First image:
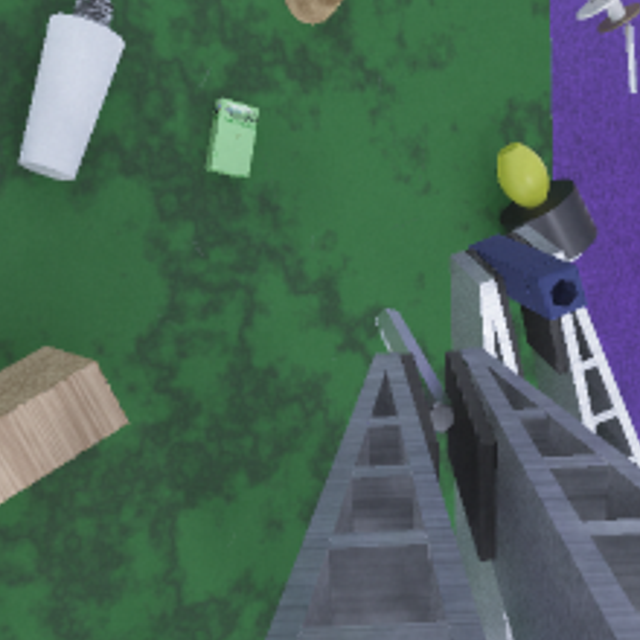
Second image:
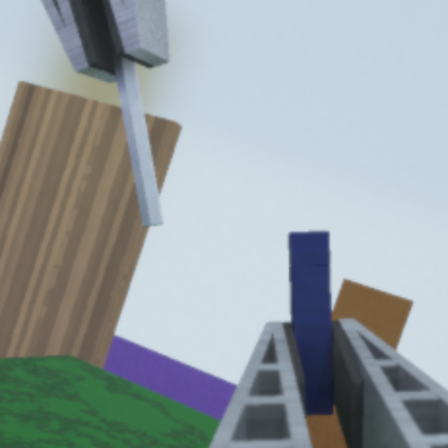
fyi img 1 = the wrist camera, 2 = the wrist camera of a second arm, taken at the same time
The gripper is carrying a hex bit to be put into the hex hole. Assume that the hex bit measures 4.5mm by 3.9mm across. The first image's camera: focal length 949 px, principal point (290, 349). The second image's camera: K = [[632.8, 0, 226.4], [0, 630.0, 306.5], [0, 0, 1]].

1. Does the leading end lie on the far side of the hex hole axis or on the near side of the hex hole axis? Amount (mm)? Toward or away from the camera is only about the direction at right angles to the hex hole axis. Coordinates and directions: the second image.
9.0 mm to the far side

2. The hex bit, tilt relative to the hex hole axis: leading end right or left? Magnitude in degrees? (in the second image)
7° right

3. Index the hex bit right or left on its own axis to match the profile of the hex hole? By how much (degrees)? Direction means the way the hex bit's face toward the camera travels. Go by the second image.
Can't tell exactly from this view: somewhere between 0° and 28° right. I'd look again from closer, or from another side.
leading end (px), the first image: (388, 320)
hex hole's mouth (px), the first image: (564, 293)
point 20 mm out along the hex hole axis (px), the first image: (622, 320)
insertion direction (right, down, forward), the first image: [-0.17, -0.27, 0.95]
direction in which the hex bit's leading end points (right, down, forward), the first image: [-0.07, -0.34, 0.94]
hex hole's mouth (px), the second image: (308, 231)
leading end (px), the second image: (153, 225)
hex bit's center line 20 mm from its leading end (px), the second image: (136, 127)
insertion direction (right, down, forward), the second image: [0.04, 0.99, 0.11]
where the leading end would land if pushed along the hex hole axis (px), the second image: (154, 237)
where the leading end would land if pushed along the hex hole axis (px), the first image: (384, 316)

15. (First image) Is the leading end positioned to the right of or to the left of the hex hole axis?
left

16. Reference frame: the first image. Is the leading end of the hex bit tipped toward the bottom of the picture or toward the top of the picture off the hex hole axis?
up

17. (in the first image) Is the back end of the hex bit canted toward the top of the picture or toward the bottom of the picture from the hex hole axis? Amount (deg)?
4° down
